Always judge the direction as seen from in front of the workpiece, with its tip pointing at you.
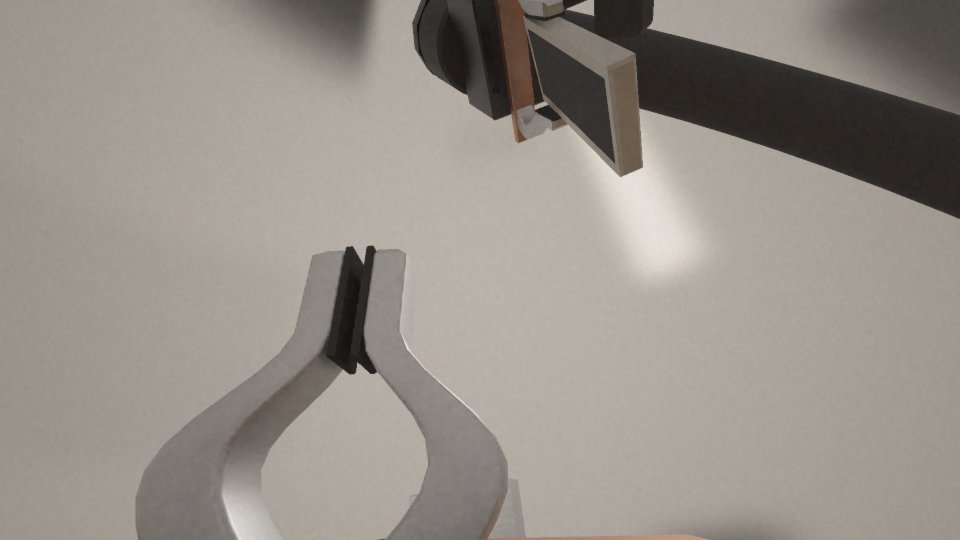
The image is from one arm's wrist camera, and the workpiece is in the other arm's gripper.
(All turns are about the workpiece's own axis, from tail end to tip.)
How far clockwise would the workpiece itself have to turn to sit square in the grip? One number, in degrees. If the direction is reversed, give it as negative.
9.1
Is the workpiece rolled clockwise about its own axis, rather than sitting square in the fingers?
no
